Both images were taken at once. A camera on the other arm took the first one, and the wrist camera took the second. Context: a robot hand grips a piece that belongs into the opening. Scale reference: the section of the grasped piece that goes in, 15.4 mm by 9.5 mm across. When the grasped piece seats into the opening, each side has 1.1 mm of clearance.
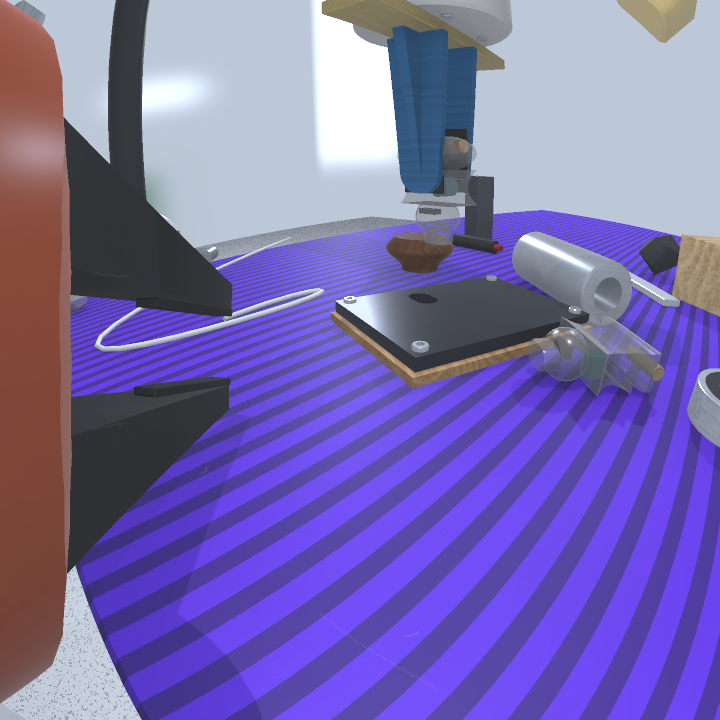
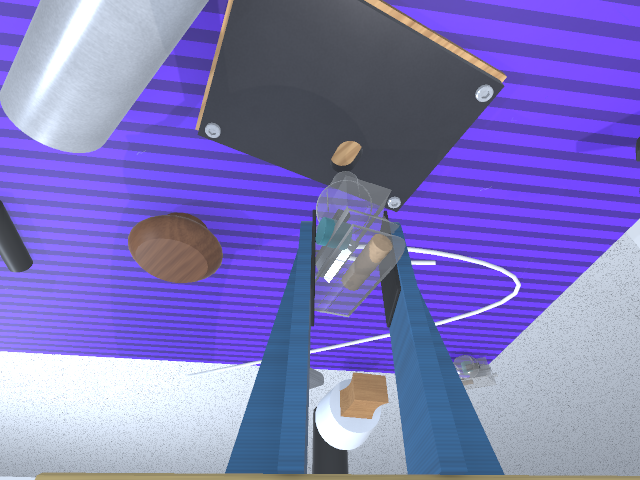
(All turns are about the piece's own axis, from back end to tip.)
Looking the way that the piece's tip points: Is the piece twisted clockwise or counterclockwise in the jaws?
clockwise
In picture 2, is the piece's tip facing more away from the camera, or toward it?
away
